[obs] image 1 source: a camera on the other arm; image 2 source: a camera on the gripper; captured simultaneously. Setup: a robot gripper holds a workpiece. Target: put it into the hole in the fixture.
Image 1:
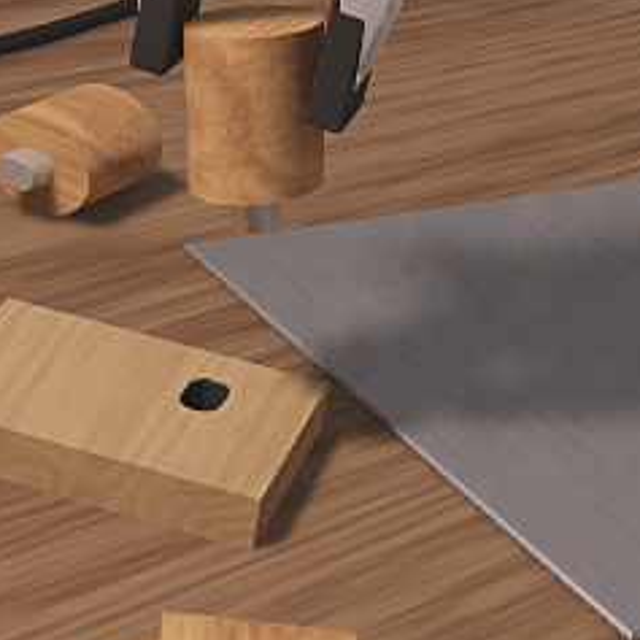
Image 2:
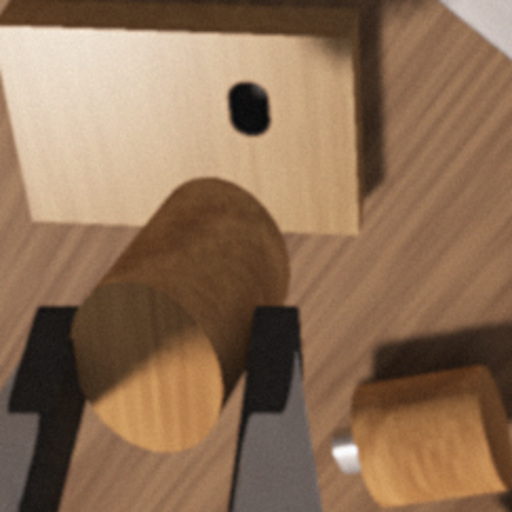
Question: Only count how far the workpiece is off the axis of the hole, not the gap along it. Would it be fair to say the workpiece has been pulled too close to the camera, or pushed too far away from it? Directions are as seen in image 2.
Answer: pulled
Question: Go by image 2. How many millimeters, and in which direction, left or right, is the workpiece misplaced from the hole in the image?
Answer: 3.7 mm, right
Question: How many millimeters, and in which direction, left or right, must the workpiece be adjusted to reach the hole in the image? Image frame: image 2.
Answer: 3.7 mm, left
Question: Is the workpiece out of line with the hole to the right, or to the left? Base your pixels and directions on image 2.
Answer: right
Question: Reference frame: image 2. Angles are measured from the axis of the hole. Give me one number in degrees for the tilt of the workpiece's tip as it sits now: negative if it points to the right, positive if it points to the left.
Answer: -12°
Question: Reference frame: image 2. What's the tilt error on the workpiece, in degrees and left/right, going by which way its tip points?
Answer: 12° right
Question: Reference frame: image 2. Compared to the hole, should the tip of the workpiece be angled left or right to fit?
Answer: Left.
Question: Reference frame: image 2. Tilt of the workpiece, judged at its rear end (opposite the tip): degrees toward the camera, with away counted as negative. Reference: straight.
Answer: 2°
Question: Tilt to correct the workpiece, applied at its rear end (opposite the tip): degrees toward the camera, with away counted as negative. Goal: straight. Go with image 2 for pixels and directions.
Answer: -2°
